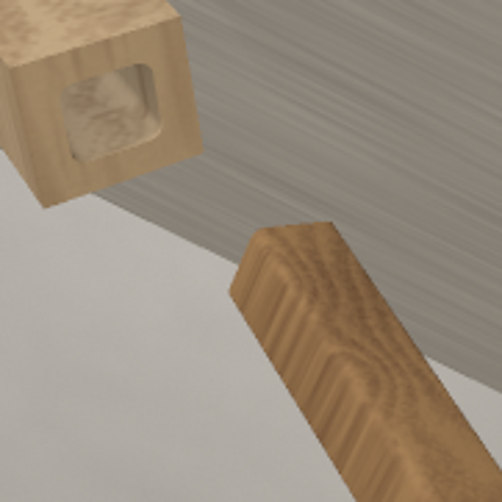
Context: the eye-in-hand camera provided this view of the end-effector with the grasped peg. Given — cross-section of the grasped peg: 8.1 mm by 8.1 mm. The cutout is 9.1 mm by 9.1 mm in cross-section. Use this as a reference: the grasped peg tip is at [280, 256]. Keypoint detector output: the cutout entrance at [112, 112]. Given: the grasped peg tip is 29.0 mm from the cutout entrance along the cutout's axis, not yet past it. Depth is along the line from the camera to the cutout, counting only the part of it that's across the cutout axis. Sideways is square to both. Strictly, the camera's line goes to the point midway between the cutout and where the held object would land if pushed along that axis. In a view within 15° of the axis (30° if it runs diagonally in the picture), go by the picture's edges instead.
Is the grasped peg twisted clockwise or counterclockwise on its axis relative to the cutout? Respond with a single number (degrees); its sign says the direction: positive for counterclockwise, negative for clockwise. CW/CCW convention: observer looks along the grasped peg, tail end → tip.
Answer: -21

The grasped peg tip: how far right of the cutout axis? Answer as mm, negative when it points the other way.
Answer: +3.4

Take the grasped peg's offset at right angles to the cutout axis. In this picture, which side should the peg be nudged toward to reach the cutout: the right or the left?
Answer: It should be nudged toward the left.

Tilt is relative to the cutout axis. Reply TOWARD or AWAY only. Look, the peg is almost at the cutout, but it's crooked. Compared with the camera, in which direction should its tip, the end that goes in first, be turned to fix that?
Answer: AWAY

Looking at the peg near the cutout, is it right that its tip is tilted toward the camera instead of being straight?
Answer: Yes

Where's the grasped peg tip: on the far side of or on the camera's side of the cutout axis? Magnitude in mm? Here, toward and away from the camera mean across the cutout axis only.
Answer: far side, 1.7 mm

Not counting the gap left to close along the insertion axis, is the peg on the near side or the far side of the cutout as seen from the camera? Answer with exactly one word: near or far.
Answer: far

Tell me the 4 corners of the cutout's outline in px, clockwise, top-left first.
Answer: [56, 88], [150, 58], [164, 135], [74, 166]

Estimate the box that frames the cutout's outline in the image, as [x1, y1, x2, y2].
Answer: [56, 58, 164, 166]

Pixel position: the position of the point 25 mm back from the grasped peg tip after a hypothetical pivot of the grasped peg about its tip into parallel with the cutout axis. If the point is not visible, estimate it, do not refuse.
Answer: [423, 426]

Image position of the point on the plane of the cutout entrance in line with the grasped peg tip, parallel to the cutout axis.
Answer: [150, 103]
